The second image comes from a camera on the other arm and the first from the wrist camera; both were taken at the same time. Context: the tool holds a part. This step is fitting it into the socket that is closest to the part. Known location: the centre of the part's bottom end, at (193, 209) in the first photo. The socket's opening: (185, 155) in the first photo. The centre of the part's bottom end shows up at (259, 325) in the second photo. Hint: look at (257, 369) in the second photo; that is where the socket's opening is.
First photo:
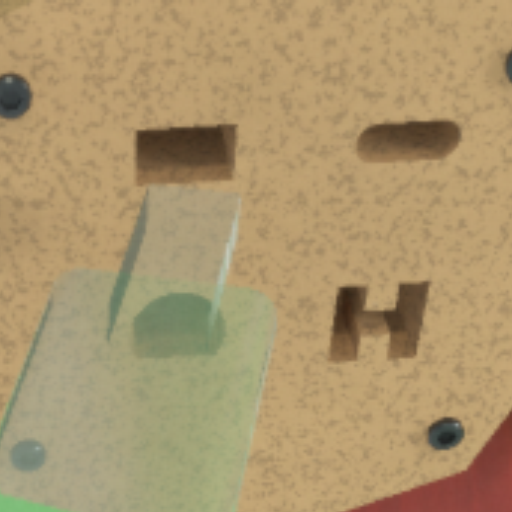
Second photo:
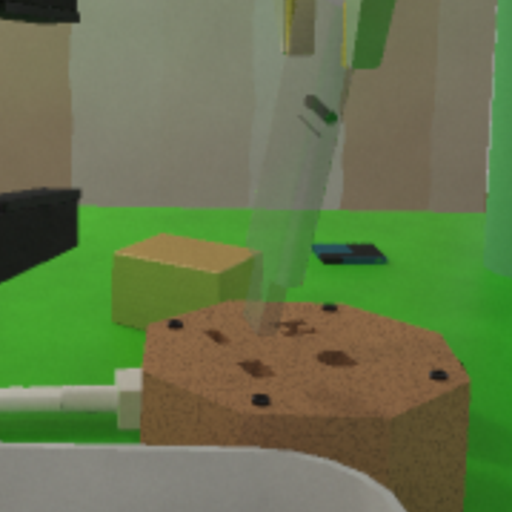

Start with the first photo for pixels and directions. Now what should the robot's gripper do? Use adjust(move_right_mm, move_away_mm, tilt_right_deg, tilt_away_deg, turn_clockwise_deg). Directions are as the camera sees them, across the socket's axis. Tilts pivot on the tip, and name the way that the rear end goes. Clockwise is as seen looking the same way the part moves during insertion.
adjust(0.3, -0.1, 16, 1, -2)
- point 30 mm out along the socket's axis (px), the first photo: (214, 302)
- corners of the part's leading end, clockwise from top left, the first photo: (151, 183), (239, 193), (234, 235), (149, 225)
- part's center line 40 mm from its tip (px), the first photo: (120, 451)
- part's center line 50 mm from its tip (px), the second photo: (298, 149)
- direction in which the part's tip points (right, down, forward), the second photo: [-0.15, 0.92, 0.36]
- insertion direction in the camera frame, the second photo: [-0.02, 0.99, 0.14]
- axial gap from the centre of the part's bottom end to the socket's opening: 12 mm
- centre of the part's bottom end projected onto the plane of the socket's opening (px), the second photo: (258, 369)
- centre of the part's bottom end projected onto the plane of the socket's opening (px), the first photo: (183, 156)
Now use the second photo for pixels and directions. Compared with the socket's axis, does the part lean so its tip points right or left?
left
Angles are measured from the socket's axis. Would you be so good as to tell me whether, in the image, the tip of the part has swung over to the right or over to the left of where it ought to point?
It has swung 9° over to the left.
